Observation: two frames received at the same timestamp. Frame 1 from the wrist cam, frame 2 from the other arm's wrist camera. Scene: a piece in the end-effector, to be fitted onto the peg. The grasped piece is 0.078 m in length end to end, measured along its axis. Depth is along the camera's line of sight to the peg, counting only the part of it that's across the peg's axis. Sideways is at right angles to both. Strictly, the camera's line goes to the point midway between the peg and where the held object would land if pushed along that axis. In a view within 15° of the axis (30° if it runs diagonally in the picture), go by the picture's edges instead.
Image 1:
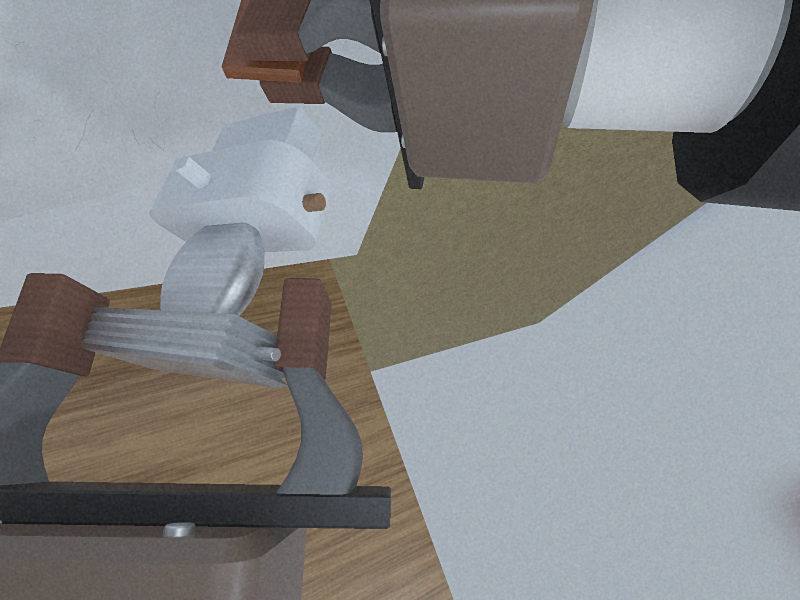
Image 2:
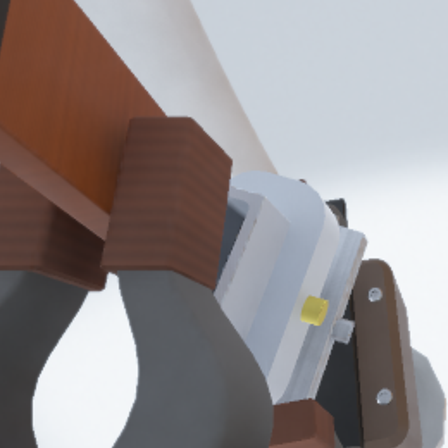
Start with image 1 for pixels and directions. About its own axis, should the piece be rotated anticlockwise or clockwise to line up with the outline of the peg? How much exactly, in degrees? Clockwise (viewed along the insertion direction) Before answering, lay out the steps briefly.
Across its leading end, its midline runs from x=259, y=115 to x=283, y=141
Matched to the peg, that would run from x=266, y=115 to x=276, y=141
So it's rolled about 25° anticlockwise
So: 25 degrees clockwise
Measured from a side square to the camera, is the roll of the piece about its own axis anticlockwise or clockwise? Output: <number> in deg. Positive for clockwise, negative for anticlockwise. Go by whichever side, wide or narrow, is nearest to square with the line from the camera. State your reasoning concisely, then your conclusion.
Across its leading end, its midline runs from x=259, y=115 to x=283, y=141
Square to the camera, that would run from x=253, y=119 to x=289, y=138
So it's rolled about 35° clockwise
So: 35
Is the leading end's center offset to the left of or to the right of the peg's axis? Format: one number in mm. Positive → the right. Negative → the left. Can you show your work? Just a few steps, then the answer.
Leading end at x=271, y=128, peg at x=261, y=77
Gap along the axis ≈ 20.4 mm
Pushed straight on, it lands at x=282, y=81
Its miss has a component of 21.7 px to the right
Scale that way ≈ 3.3 px/mm
Offset = 21.7 / 3.3 = 6.6 mm
So: 6.6
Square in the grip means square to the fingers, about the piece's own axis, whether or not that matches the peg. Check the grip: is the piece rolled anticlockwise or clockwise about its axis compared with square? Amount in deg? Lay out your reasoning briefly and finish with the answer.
Across its leading end, its midline runs from x=259, y=115 to x=283, y=141
Square in the fingers, that would run from x=266, y=115 to x=276, y=141
So it's rolled about 25° anticlockwise
So: 25 degrees anticlockwise
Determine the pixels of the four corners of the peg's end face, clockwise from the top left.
x=222, y=70, x=296, y=74, x=298, y=83, x=227, y=79
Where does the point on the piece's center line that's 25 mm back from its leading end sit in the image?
x=245, y=193
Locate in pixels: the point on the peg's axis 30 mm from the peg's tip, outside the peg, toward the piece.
x=243, y=149
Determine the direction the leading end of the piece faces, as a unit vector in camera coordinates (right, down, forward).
[0.20, -0.91, 0.35]
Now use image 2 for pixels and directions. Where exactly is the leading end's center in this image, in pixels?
x=205, y=266
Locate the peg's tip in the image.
x=155, y=189
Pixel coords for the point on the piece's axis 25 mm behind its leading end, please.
x=246, y=289
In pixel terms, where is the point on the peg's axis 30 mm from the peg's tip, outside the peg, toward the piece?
x=218, y=251
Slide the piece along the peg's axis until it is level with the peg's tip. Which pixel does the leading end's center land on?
x=159, y=225
